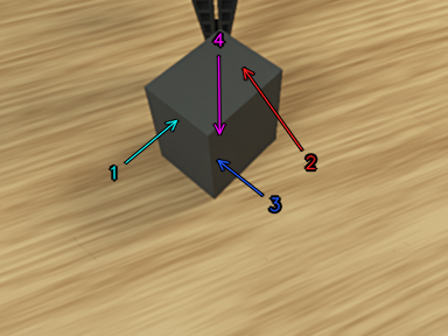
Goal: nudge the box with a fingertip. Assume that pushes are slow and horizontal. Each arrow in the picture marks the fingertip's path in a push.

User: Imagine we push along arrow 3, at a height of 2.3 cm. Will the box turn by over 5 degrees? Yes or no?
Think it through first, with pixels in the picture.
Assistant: The push goes from (262, 195) to (218, 160).
In the picture, it goes mostly left.
The center of mass is at (217, 115). Projected to the push's height, it's at (218, 131).
The push's line passes below the center of mass.
Pushing left, below the center of mass, turns it clockwise.
Answer: Yes
